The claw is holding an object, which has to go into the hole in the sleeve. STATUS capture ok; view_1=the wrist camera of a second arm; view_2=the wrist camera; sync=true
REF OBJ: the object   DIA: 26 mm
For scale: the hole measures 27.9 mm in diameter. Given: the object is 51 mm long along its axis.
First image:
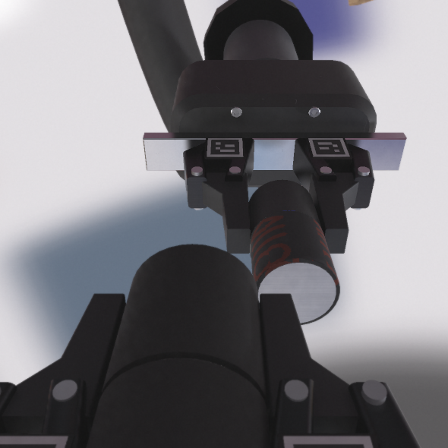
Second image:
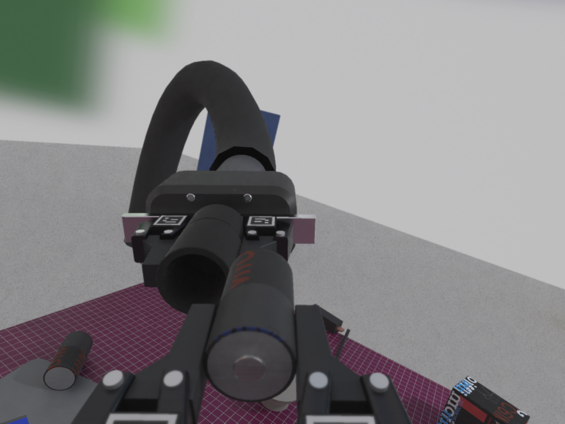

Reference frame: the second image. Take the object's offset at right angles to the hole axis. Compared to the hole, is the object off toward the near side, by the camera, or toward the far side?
Toward the near side, 17 mm.
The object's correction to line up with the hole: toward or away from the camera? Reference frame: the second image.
Away
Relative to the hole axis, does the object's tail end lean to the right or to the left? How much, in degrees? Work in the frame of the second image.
0.0°
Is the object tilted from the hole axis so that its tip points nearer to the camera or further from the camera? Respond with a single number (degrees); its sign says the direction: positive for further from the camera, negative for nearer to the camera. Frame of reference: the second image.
0.0
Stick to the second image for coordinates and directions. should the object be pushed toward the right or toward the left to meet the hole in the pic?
toward the left
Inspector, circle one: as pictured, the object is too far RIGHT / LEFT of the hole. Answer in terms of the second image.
Right
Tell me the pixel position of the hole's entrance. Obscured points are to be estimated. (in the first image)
(194, 295)
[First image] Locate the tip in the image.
(297, 294)
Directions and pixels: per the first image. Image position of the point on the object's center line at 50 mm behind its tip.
(280, 208)
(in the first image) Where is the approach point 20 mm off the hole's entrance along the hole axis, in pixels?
(198, 251)
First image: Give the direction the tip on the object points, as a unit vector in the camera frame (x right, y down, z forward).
[0.00, 0.45, -0.89]
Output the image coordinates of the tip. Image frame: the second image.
(260, 277)
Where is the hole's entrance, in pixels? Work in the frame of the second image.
(194, 282)
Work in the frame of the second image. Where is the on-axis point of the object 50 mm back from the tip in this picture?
(249, 367)
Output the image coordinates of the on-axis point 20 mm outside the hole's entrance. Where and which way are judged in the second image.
(182, 308)
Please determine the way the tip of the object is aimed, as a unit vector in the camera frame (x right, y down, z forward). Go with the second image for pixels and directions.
[0.01, -0.32, 0.95]
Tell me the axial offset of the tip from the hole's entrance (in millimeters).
10 mm
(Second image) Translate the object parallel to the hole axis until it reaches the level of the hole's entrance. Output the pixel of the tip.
(262, 265)
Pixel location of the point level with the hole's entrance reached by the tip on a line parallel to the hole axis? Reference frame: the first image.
(301, 319)
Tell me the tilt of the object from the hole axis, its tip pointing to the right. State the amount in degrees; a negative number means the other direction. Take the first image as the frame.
0.0
